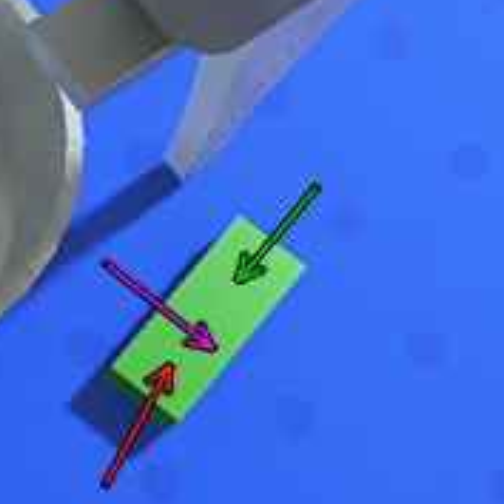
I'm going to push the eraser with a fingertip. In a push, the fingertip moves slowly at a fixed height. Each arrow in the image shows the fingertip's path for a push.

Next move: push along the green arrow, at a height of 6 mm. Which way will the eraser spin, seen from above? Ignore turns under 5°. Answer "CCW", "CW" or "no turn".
no turn
